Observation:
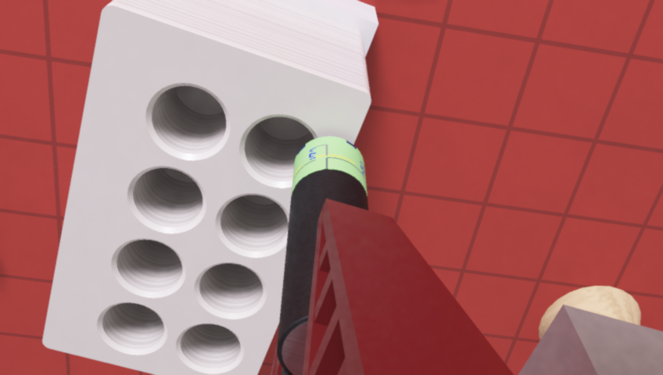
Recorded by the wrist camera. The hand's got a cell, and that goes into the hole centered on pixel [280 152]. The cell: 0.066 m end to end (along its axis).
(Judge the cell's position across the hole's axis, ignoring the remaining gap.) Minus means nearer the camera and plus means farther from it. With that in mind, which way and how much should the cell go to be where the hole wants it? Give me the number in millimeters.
-2.3 mm

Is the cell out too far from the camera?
Yes

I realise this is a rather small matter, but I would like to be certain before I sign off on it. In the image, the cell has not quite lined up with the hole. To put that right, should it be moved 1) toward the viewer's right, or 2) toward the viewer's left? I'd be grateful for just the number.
2

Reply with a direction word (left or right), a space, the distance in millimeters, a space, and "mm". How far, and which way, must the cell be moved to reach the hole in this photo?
left 12.9 mm
